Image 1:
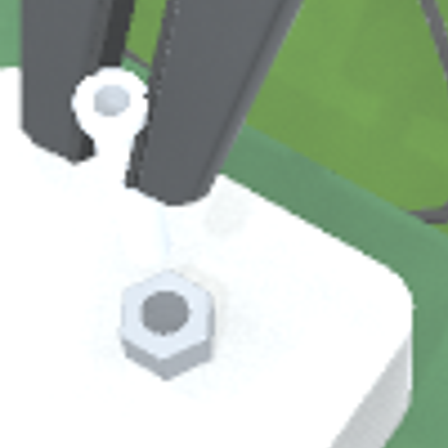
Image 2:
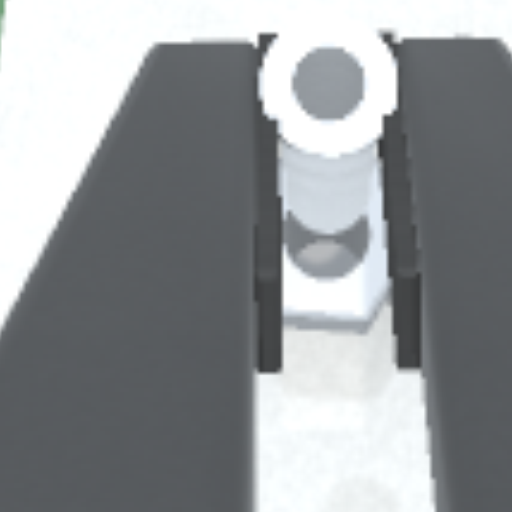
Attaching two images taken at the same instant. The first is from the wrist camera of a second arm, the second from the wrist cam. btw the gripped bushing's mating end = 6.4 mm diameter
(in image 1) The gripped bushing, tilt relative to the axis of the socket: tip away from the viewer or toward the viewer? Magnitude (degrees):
0°
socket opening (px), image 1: (164, 312)
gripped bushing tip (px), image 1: (147, 245)
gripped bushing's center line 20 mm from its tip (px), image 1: (126, 162)
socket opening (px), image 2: (326, 233)
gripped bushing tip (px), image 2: (327, 188)
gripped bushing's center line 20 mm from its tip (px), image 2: (328, 129)
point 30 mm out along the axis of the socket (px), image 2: (326, 155)
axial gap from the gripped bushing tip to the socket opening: 18.6 mm
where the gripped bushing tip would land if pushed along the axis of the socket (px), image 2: (327, 234)
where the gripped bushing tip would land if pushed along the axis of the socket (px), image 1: (164, 312)

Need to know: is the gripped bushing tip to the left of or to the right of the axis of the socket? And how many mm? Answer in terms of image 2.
0.1 mm right
